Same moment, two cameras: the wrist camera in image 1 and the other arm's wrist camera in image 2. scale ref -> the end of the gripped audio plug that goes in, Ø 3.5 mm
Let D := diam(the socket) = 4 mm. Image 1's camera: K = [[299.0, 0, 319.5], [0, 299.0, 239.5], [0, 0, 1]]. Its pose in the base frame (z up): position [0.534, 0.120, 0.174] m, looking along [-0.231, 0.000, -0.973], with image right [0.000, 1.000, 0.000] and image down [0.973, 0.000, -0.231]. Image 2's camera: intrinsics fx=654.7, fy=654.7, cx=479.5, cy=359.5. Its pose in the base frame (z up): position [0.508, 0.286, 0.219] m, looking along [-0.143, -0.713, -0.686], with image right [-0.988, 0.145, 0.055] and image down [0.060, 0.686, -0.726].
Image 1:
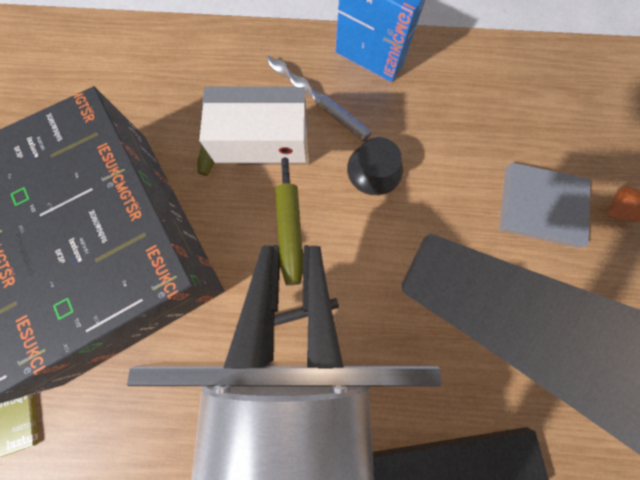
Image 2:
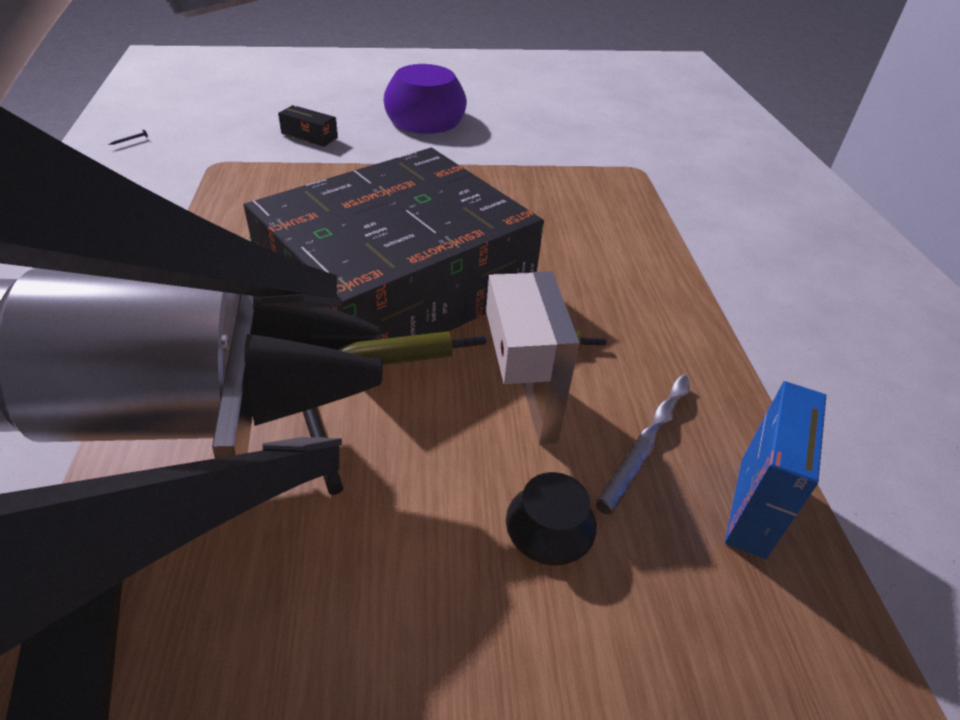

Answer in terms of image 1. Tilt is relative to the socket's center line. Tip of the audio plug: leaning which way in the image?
Left
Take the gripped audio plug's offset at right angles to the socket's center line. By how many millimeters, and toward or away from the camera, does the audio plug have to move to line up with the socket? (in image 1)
5.1 mm away from the camera.
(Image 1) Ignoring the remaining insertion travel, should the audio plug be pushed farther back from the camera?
Yes.
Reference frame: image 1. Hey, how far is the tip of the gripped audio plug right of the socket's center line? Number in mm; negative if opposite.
-0.3
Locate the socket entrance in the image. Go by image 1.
(285, 150)
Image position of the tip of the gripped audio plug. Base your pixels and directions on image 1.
(284, 158)
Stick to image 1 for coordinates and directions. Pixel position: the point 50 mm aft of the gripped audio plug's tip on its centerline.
(292, 272)
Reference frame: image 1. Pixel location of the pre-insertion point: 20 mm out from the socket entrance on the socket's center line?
(284, 191)
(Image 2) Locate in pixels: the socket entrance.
(502, 348)
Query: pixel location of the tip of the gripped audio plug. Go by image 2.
(486, 339)
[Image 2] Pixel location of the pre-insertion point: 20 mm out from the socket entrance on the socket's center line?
(450, 351)
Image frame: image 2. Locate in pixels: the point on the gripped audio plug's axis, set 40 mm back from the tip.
(380, 352)
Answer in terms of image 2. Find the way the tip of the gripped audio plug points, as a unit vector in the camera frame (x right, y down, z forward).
[0.97, -0.12, 0.21]
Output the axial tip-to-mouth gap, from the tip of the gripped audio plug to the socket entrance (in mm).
6.6 mm
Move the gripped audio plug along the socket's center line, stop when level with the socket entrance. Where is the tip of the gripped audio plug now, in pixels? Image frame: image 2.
(503, 339)
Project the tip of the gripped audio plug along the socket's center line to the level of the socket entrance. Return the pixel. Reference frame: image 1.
(285, 144)
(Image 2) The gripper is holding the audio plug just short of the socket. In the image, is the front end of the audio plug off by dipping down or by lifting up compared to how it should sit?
up
